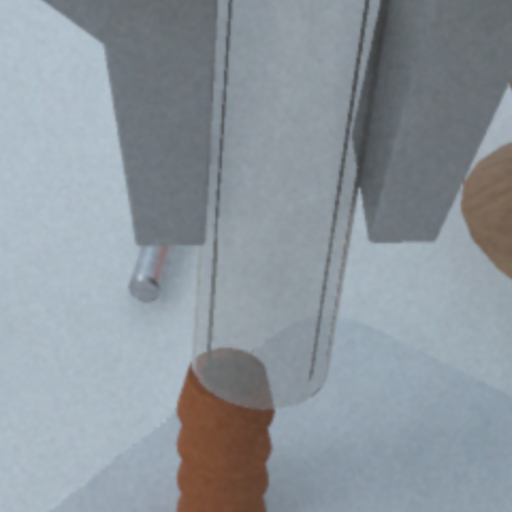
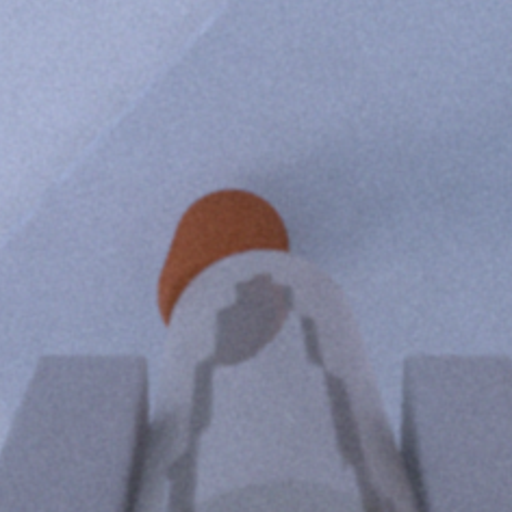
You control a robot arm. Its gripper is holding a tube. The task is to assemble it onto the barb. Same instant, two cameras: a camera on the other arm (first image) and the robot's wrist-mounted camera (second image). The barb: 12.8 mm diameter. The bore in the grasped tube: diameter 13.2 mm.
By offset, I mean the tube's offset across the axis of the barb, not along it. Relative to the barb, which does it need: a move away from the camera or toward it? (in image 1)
away
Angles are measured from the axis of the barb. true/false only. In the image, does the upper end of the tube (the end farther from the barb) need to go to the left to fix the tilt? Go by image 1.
true
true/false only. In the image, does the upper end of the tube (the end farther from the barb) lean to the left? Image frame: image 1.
false
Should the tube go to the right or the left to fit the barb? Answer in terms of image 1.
It should go to the left.
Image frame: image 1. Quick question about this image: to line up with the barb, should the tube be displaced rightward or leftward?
It should be displaced leftward.
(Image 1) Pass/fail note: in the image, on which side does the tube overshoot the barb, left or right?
Right
